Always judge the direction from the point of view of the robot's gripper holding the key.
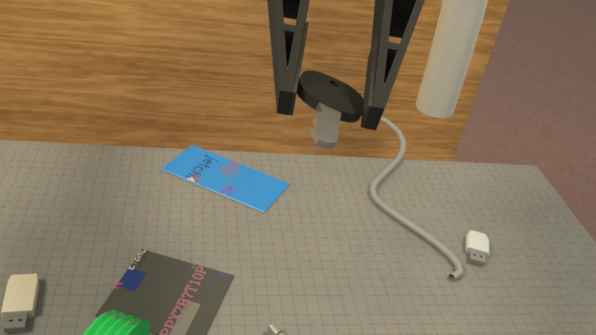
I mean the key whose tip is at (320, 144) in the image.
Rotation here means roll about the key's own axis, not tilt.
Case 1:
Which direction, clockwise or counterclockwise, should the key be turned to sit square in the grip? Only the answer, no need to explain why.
Clockwise
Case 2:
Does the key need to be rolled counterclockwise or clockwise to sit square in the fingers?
Clockwise
